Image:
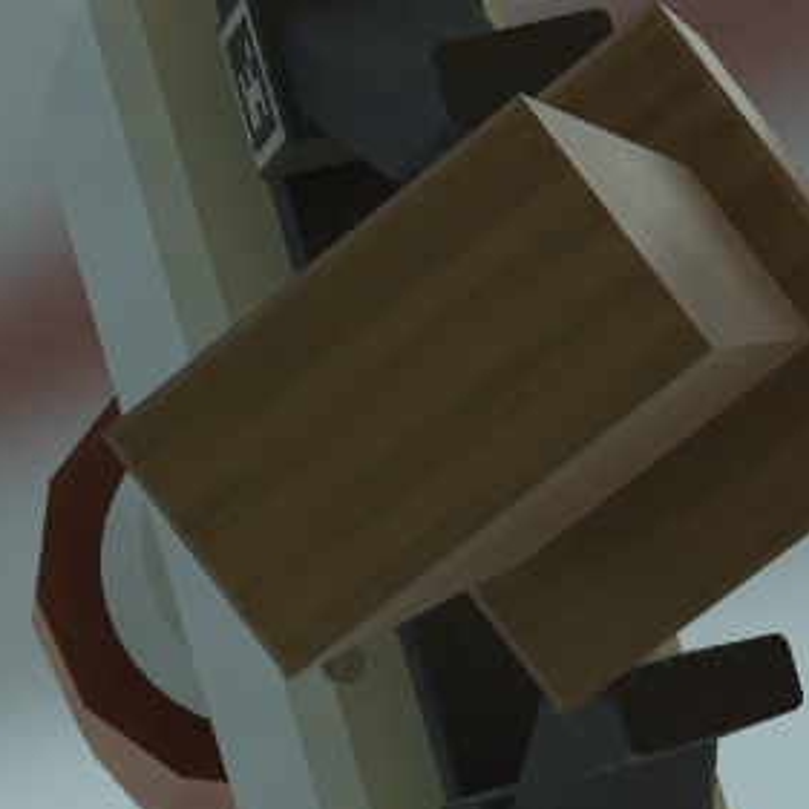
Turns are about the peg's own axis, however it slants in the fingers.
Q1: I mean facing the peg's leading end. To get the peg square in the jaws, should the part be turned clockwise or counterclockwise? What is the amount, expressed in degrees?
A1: 21° clockwise

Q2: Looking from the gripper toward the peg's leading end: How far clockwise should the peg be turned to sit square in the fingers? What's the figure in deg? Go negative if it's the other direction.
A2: -21

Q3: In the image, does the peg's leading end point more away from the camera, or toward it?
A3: Toward
